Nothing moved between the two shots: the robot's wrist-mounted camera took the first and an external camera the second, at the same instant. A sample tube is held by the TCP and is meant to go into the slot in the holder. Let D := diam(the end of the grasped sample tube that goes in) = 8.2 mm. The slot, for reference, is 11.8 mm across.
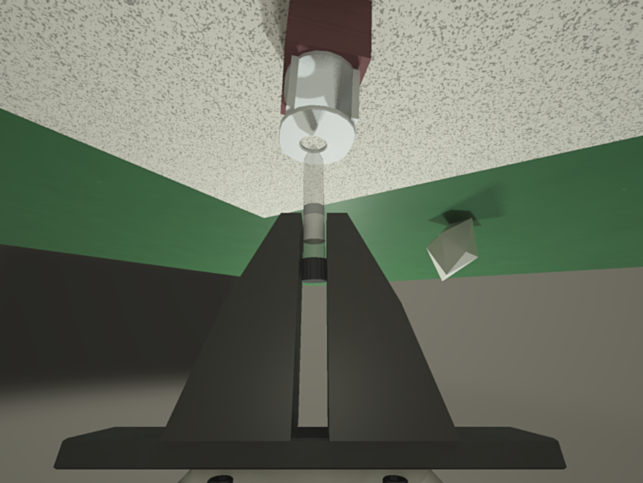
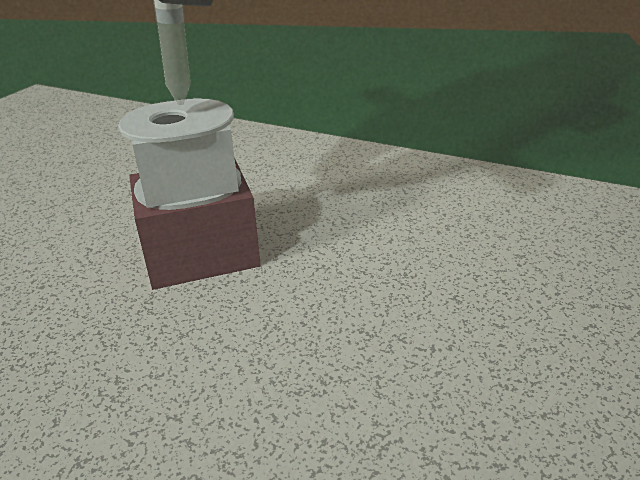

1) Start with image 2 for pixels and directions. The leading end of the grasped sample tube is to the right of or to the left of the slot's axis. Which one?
right
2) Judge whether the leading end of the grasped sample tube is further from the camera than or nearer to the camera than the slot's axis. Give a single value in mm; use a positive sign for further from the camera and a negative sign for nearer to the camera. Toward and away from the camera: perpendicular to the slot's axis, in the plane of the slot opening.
+1
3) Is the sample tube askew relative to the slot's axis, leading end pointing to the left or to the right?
left
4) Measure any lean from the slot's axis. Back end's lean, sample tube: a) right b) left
a
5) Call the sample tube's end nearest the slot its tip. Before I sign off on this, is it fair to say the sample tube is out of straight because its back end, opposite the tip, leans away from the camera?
No
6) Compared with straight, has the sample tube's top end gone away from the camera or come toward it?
Toward
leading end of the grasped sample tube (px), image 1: (313,145)
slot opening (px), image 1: (312,144)
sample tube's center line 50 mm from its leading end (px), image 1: (314,262)
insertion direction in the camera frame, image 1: [0.06, -0.97, 0.25]
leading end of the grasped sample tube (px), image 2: (180,104)
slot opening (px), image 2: (168,116)
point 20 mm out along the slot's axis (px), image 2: (157,58)
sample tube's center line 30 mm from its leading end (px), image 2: (169,13)
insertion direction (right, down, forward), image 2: [0.03, 0.82, 0.57]
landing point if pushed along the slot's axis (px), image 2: (182,114)
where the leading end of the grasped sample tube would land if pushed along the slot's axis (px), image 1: (313,138)
